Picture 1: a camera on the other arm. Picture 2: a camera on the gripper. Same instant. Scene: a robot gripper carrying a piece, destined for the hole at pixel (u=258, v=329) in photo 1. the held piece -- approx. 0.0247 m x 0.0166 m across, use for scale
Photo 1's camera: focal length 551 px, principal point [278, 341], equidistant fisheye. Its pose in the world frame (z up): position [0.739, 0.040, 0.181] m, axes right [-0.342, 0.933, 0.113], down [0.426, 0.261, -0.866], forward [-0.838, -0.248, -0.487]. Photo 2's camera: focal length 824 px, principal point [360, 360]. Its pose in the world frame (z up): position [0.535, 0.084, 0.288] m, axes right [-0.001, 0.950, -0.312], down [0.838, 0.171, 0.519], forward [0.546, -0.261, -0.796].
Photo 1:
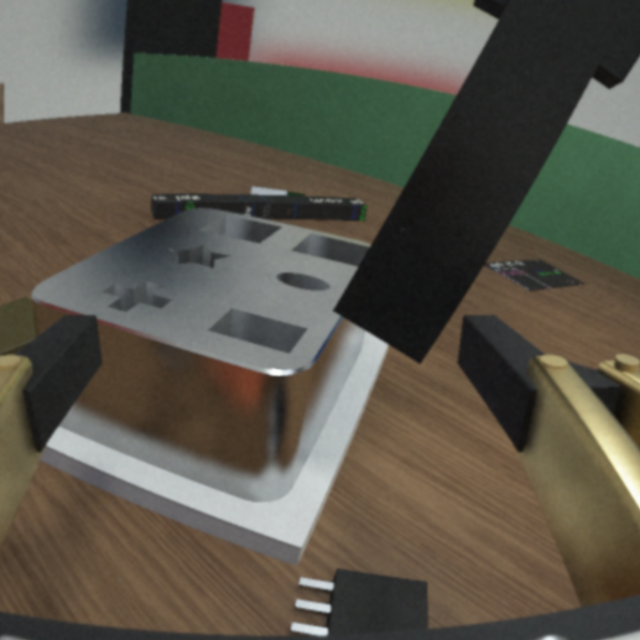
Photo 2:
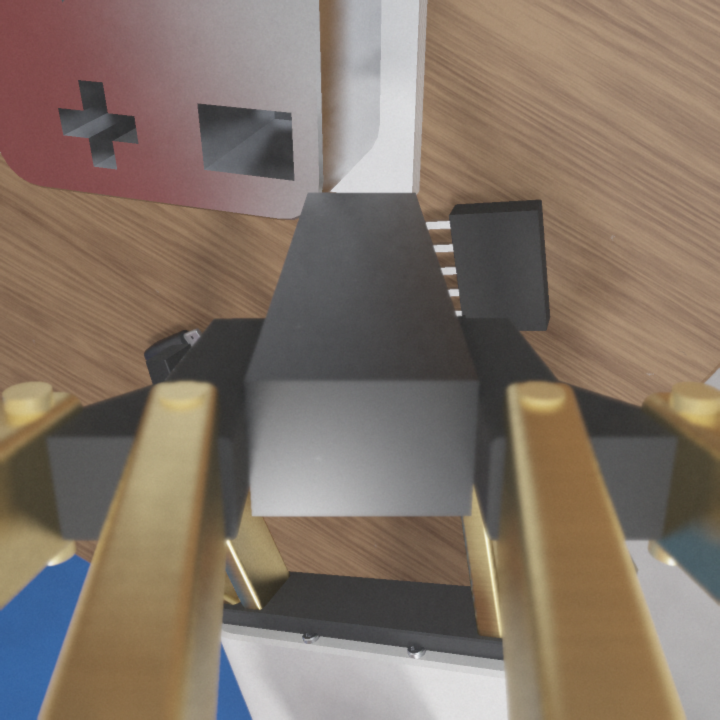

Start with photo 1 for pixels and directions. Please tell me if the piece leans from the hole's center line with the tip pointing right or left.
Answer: left

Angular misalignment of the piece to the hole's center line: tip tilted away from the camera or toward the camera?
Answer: toward

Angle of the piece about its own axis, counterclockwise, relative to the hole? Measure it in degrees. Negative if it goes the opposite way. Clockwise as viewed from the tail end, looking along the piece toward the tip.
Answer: 2

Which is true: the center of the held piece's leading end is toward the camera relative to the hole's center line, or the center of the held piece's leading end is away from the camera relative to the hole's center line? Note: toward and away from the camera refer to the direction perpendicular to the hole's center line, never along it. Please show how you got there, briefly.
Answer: Photo 1: tip at [379, 329], hole at [258, 329]
Photo 2: tip at [361, 228], hole at [246, 142]
Let g be the gap along the axis, d the offset away from photo 1's camera, and s the offset to the right in photo 1
s ≈ 32.5 mm
In photo 1 it looks 3.4 mm out along the axis: 0.88 g + 0.47 d - 0.05 s = 3.4
In photo 2 it looks 30.7 mm across the axis (down is positive): -0.91 d + 0.41 s = 30.7
Solving: g = 15.9 mm, d = -19.1 mm
Final answer: toward

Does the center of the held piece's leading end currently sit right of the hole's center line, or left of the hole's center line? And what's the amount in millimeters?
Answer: right, 32.5 mm
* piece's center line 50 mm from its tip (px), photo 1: [482, 156]
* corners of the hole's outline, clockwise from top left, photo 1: [207, 330], [231, 308], [308, 328], [289, 353]
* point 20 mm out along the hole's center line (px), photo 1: [265, 267]
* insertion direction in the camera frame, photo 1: [-0.11, 0.87, 0.49]
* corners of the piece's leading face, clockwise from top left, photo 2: [307, 192], [415, 192], [413, 262], [309, 263]
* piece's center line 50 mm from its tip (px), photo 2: [361, 291]
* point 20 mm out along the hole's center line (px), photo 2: [209, 168]
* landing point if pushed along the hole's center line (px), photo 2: [381, 203]
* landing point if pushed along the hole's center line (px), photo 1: [367, 381]

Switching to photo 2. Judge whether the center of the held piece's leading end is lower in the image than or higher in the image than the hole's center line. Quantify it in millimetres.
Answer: lower, 11.7 mm
